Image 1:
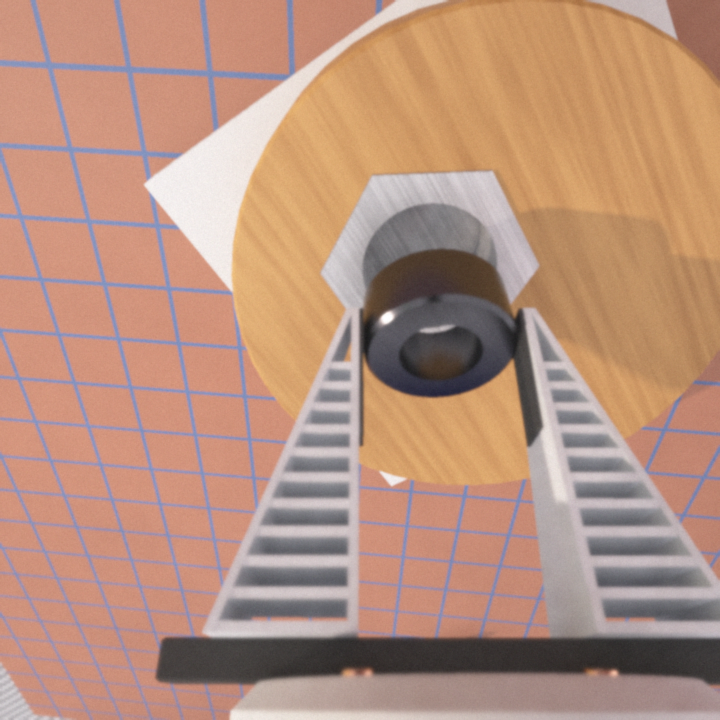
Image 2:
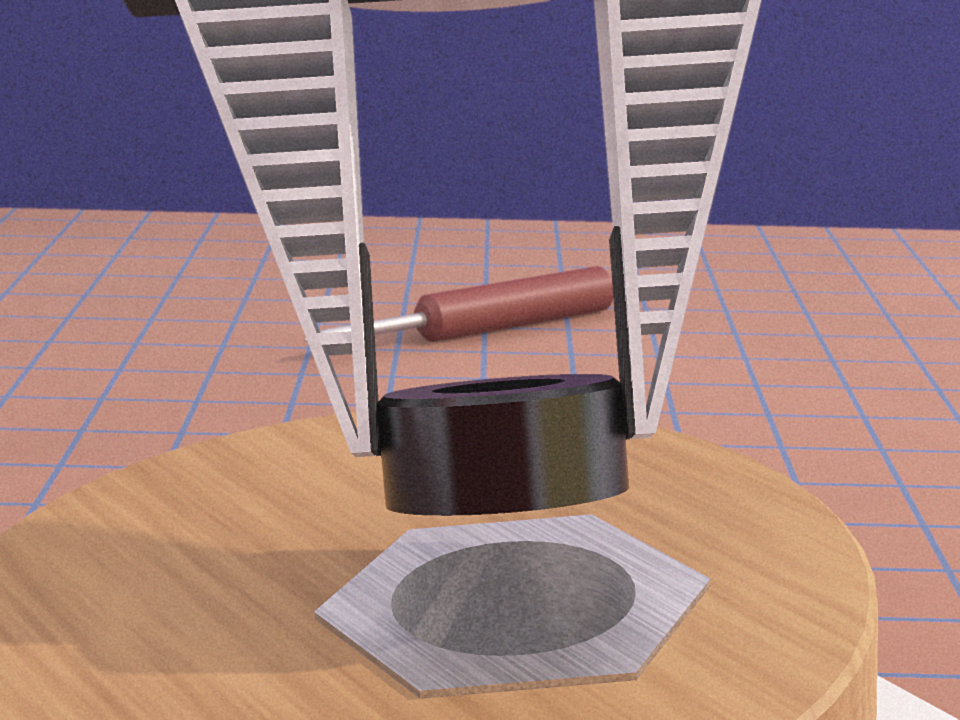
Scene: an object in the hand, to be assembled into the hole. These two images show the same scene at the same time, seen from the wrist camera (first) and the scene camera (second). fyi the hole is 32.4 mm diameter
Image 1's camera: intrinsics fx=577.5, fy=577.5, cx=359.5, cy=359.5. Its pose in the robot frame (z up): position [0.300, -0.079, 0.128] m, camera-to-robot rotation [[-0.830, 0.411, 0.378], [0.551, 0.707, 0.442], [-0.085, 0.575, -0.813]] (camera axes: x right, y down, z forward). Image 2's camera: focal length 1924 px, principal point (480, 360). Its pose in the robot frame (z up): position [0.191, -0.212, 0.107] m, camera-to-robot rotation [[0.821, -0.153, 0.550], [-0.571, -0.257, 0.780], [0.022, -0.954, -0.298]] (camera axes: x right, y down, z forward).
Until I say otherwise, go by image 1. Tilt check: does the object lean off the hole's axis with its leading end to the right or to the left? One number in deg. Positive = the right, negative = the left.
4
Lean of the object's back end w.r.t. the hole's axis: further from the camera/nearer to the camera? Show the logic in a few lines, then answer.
If it were straight, the object would be seen about 28° from end-on
It's seen about 45° from end-on
Its back end leans 45 - 28 = 17° further from the camera, so its leading end points nearer to the camera
Answer: Further
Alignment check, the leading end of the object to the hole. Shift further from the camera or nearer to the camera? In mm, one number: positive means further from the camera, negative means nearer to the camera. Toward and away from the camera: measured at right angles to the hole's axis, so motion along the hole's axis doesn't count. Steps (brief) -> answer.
Image 1: leading end at (434, 305), hole at (429, 269)
Image 2: leading end at (507, 496), hole at (513, 595)
Let g be the gap along the axis, d the offset away from image 1's camera, and s the offset to the right in image 1
s ≈ -0.9 mm
In image 1 it looks 8.0 mm out along the axis: 0.41 g + 0.91 d + 0.01 s = 8.0
In image 2 it looks 12.9 mm out along the axis: 0.89 g + 0.44 d - 0.13 s = 12.9
Solving: g = 12.9 mm, d = 3.0 mm
Answer: -3.0
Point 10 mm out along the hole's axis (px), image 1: (433, 287)
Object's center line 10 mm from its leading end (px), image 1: (438, 338)
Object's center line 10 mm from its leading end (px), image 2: (501, 420)
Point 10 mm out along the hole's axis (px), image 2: (508, 526)
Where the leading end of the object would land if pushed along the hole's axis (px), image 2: (512, 584)
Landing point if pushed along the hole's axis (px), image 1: (428, 281)
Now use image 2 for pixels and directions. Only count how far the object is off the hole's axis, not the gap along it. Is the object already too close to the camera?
No
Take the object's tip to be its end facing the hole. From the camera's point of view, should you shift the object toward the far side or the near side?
The near side
